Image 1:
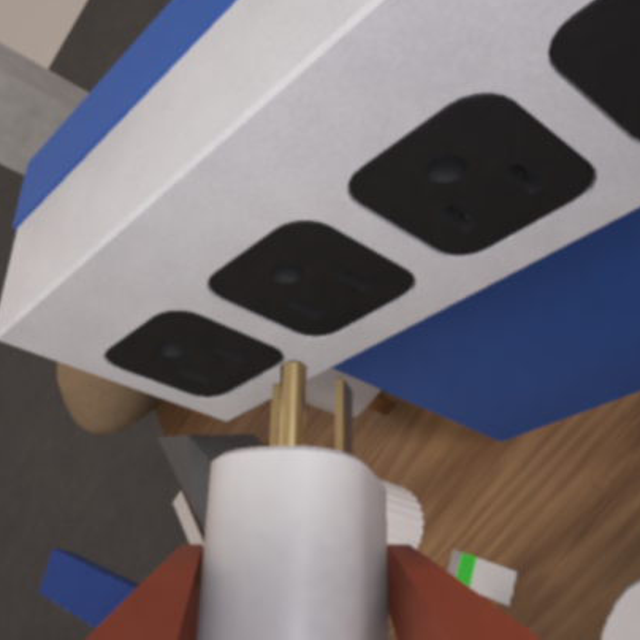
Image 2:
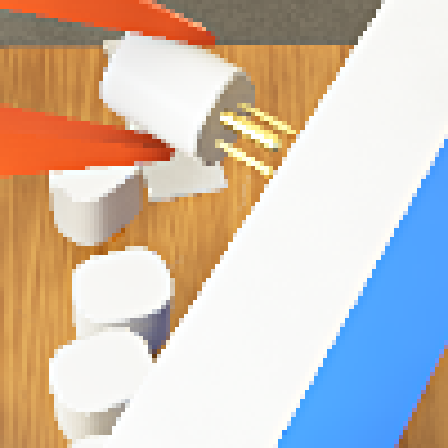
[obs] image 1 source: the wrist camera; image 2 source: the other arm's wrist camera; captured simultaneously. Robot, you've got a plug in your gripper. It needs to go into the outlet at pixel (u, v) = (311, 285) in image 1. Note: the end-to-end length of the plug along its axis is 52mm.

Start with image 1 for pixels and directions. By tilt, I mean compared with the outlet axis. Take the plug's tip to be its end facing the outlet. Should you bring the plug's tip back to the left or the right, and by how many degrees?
The left, 4°
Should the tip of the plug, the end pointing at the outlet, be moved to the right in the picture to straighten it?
No
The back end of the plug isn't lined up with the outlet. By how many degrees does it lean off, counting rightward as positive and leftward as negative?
-4°
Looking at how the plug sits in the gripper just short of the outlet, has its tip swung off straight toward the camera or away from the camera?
Its tip has swung 6° toward the camera.
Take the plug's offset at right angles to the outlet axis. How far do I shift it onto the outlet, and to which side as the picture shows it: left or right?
1.9 mm to the right
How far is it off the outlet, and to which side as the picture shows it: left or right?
1.9 mm to the left
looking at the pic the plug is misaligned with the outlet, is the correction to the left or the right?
to the right
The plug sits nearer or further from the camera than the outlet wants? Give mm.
Further, 13.9 mm.
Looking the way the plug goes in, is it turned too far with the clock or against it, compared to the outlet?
With it
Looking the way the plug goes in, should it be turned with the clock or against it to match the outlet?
Against it
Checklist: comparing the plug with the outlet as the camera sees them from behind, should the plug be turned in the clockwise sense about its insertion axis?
No
